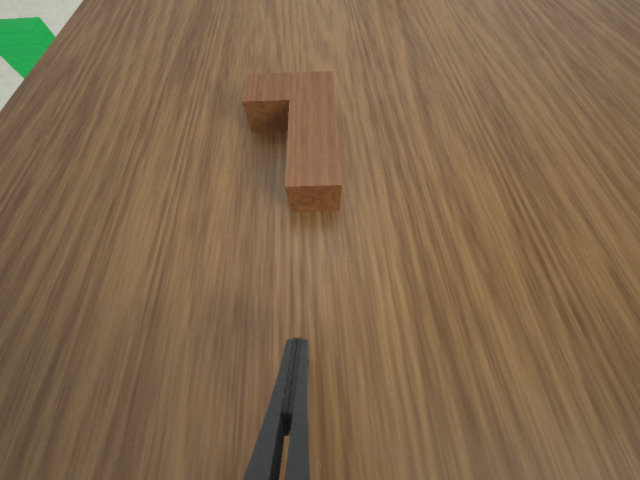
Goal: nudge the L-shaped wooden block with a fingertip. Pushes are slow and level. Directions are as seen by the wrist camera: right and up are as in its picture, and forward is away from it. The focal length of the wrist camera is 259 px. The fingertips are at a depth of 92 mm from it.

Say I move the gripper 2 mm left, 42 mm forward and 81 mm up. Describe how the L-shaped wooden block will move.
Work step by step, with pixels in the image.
The push goes from [298, 347] to [300, 157].
In the image, it goes mostly up.
The center of mass is at [302, 128]. Projected to the push's height, it's at [301, 121].
The push's line passes through the center of mass.
Pushing up, through the center of mass, slides it with almost no turn.
Answer: It slides along with almost no turn.

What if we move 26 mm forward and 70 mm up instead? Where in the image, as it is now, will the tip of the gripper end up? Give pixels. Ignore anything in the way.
[303, 170]
